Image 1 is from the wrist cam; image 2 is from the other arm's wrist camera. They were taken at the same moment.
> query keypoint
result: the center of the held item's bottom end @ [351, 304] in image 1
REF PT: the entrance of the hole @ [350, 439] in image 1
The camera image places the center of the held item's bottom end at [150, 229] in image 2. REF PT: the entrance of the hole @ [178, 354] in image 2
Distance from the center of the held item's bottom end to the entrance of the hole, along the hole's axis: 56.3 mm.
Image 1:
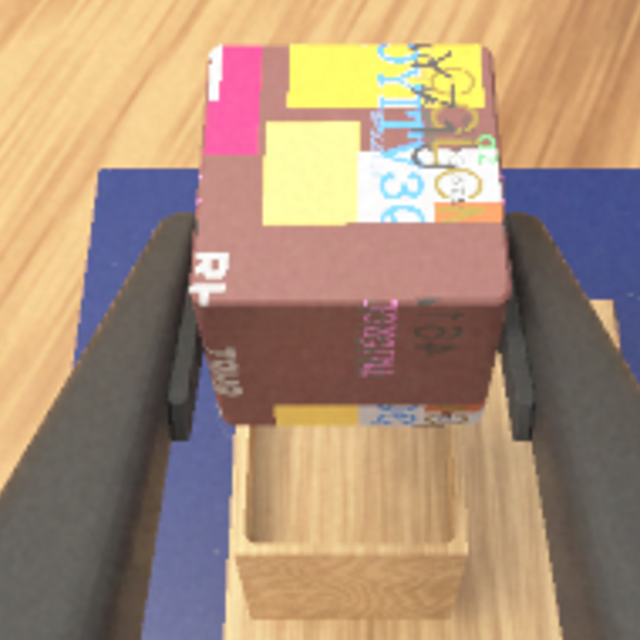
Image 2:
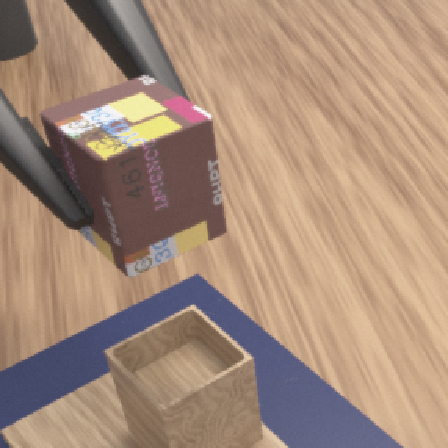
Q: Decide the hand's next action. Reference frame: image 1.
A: It's lined up and straight, so slide it straight in.
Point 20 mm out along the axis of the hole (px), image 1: [350, 397]
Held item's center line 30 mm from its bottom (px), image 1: [350, 201]
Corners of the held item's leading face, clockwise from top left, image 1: [236, 198], [467, 197], [480, 422], [222, 423]
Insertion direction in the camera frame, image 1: [0.00, 0.58, 0.81]
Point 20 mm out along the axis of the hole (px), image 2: [169, 314]
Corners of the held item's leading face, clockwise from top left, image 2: [74, 226], [167, 187], [227, 232], [130, 278]
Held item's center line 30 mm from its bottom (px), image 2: [131, 143]
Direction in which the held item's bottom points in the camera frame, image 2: [0.01, 0.69, 0.72]
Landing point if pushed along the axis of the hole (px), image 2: [177, 354]
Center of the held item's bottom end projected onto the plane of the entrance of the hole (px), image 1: [351, 439]
